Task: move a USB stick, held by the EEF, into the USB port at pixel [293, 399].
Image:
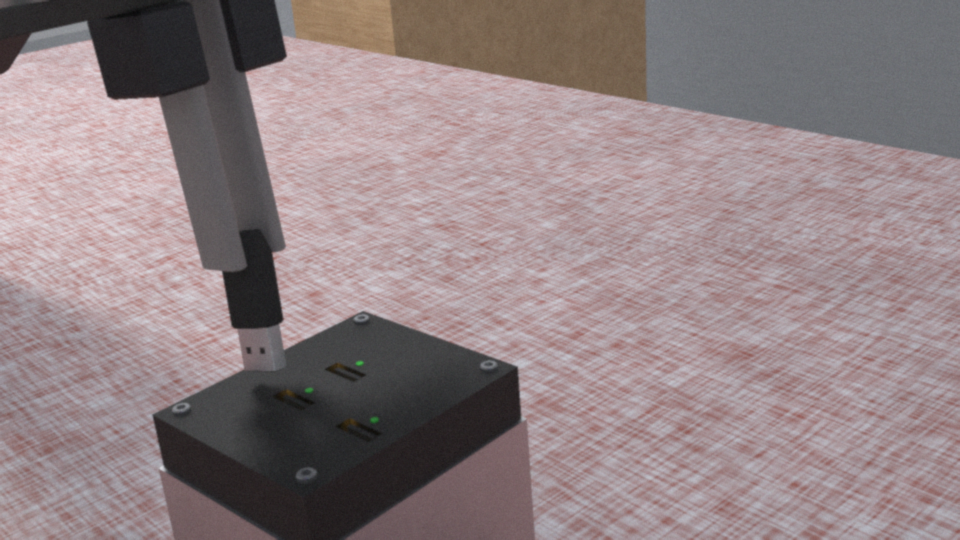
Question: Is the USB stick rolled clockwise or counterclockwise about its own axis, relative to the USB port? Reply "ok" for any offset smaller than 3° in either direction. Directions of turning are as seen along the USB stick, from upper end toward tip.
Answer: counterclockwise
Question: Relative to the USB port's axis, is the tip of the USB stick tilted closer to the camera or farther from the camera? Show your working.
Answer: If it were straight, the USB stick would be seen about 63° from end-on
It's seen about 79° from end-on
Its upper end leans 79 - 63 = 16° farther from the camera, so its tip points closer to the camera
Answer: closer
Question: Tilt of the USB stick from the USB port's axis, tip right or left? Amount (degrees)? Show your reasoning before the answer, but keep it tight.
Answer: Tip at [265, 369]
30 mm back along its center line: [246, 257]
If it were straight, that would be at [247, 265]
The difference has a component of 0.5 px left
At about 3.97 px/mm, that's 0.5 / 3.97 = 0.1 mm
Its upper end leans asin(0.1 / 30) = 0° that way
Answer: 0°
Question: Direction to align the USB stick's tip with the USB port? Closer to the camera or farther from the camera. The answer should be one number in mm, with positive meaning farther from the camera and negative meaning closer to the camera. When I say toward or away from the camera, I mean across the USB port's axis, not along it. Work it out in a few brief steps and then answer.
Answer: Tip at [265, 369], USB port at [293, 399]
Gap along the axis ≈ 5.5 mm
Pushed straight in, it lands at [268, 387]
Its miss has a component of 16.4 px farther from the camera
Scale that way ≈ 1.81 px/mm
Offset = 16.4 / 1.81 = 9.1 mm
Answer: -9.1
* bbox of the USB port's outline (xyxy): [271, 388, 316, 410]
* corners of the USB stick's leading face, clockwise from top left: [244, 371], [256, 366], [287, 367], [274, 372]
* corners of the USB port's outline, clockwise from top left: [271, 396], [286, 388], [316, 402], [301, 410]
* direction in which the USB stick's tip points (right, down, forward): [0.14, 0.98, 0.13]
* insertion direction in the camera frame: [0.07, 0.91, 0.40]
